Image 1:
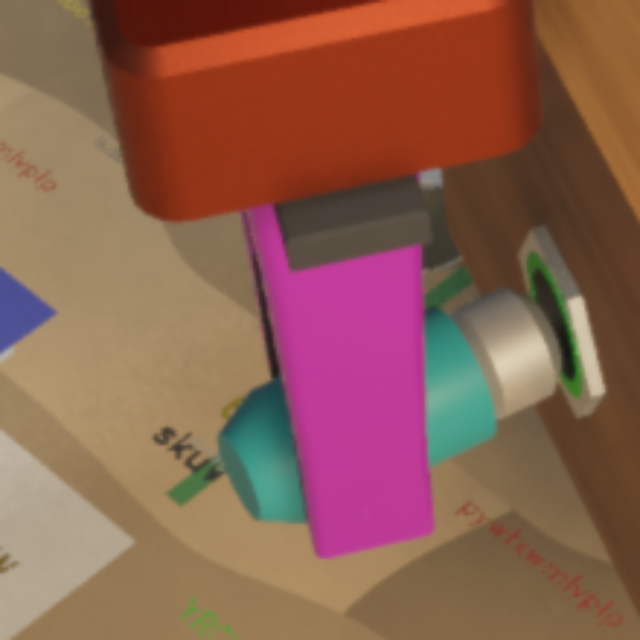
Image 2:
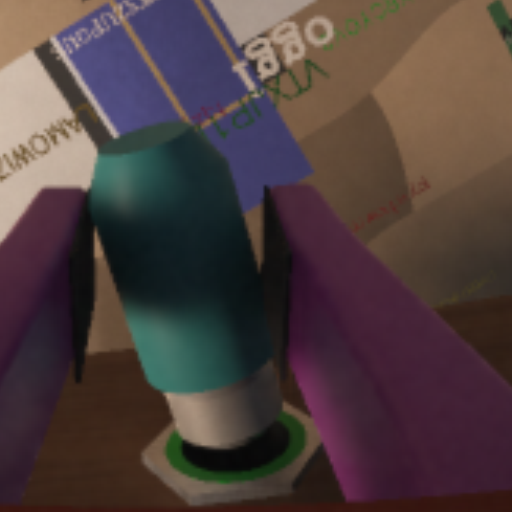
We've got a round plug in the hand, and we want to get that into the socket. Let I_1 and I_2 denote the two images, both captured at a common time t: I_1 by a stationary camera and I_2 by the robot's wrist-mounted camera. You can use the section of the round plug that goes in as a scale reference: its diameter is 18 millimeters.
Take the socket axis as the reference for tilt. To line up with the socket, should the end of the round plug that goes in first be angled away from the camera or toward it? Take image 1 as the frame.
toward
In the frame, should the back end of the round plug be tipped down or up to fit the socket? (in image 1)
up
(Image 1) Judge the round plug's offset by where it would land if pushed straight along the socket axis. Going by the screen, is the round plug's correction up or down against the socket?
The correction is up on the screen.
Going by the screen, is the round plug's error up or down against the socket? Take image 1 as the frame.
The error is down on the screen.
